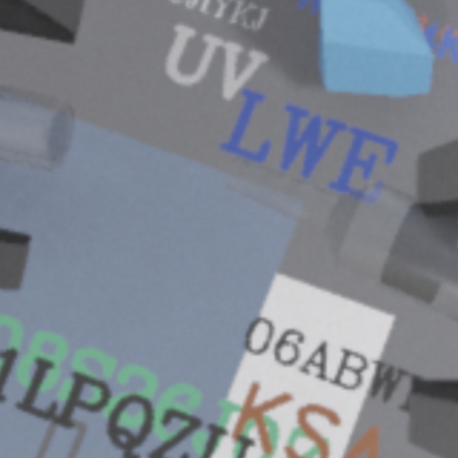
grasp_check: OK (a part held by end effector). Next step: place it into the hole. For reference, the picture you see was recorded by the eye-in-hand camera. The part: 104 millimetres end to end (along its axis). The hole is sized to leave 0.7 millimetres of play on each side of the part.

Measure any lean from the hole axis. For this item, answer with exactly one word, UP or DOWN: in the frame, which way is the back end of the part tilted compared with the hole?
DOWN

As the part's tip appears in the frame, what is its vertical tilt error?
Tip tilted up

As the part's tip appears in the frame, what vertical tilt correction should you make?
Tip tilted down

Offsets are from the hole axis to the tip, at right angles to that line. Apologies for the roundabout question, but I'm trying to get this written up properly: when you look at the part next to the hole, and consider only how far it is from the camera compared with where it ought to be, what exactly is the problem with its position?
It's too close to the camera
